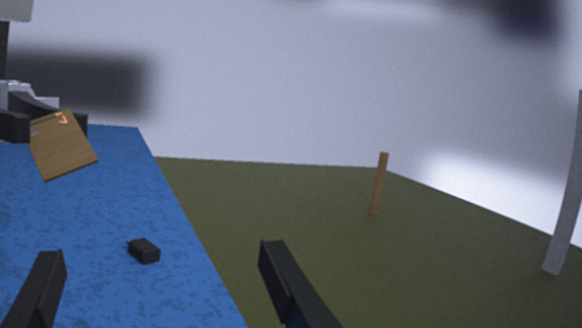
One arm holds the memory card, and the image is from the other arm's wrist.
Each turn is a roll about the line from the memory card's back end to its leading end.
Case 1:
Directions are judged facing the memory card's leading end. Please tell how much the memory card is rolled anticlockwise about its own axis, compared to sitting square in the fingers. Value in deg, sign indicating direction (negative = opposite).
24
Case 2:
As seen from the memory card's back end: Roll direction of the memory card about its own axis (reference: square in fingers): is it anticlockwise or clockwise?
clockwise
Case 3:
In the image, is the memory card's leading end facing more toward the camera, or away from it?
toward
